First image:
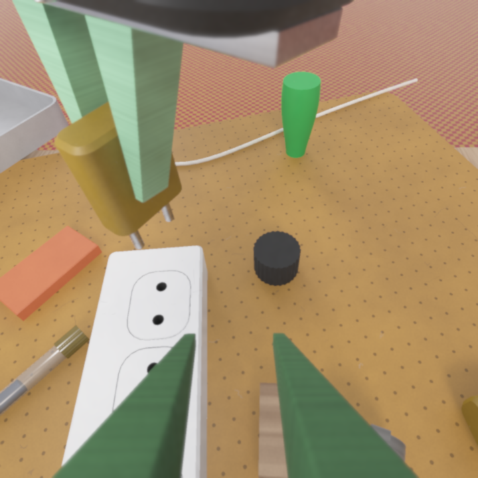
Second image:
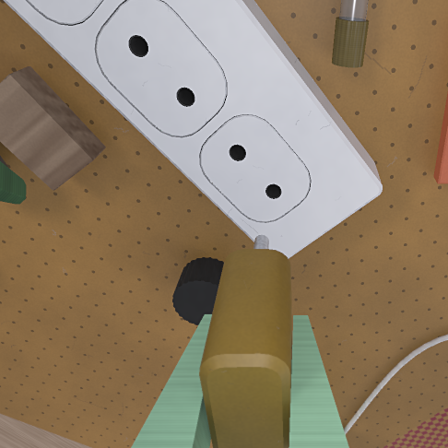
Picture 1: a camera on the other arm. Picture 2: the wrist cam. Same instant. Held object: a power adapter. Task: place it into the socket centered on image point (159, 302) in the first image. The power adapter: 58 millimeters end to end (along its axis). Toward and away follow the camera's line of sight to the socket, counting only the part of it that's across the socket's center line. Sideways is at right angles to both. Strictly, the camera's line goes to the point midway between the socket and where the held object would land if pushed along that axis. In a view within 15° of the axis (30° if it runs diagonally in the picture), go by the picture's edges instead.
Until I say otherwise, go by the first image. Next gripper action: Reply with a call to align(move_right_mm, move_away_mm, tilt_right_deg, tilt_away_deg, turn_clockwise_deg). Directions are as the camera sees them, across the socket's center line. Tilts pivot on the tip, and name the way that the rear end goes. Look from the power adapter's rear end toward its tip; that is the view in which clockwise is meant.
align(-10.9, -11.0, 2, -1, -40)
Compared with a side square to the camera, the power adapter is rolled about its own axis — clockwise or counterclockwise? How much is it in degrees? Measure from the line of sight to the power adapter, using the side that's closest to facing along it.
counterclockwise, 28°
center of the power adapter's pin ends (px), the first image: (155, 232)
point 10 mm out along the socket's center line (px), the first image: (155, 292)
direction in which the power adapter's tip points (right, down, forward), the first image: [0.08, 0.63, 0.77]
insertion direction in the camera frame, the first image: [0.05, 0.63, 0.77]
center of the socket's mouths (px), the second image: (256, 172)
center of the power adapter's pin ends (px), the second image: (263, 266)
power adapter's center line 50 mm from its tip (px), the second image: (251, 388)
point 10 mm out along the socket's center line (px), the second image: (253, 184)
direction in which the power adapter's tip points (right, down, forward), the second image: [-0.03, -0.60, 0.80]
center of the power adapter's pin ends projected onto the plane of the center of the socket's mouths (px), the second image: (271, 209)
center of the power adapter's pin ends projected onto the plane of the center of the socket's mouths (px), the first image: (172, 278)
